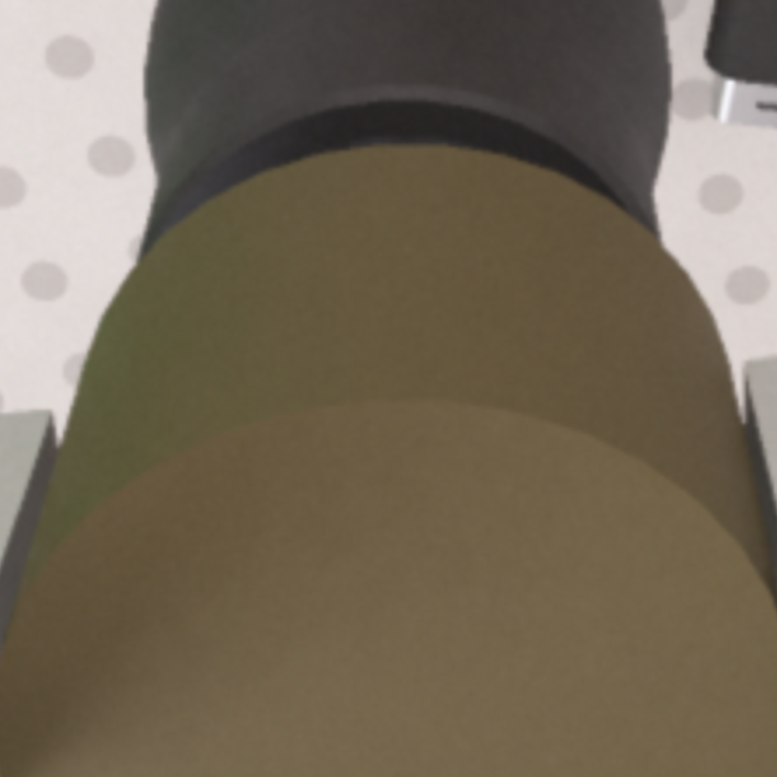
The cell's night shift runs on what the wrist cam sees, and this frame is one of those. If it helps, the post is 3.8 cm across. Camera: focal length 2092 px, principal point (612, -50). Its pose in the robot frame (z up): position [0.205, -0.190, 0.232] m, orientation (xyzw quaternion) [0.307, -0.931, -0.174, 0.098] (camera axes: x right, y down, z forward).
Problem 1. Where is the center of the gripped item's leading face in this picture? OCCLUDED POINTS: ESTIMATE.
(410, 431)
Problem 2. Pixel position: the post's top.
(403, 333)
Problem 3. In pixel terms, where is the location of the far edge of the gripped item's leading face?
(403, 688)
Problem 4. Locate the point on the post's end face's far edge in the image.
(397, 545)
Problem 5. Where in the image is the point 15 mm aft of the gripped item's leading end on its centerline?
(404, 586)
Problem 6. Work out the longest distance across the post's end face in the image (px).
523
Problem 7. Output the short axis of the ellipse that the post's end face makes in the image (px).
443
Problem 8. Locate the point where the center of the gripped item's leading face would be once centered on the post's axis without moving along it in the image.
(400, 433)
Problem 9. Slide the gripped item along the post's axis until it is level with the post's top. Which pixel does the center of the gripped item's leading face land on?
(412, 331)
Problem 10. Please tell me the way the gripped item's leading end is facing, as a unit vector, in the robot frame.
[0.00, -0.01, -1.00]
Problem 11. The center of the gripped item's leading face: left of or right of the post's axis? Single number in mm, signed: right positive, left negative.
0.6
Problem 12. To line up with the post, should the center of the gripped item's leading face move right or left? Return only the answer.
left
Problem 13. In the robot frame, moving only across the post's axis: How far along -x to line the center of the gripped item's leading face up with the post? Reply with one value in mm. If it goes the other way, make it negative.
-0.5
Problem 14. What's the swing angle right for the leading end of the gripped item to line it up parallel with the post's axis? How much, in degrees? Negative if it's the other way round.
0
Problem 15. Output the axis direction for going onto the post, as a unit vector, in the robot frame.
[0.00, 0.00, -1.00]
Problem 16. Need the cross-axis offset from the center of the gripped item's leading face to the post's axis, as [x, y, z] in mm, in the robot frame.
[0.5, 0.5, 0.0]
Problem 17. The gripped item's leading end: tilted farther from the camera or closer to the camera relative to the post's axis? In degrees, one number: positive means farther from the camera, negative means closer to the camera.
0
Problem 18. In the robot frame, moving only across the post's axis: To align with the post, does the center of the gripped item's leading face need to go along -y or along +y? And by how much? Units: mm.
0.5 mm +y
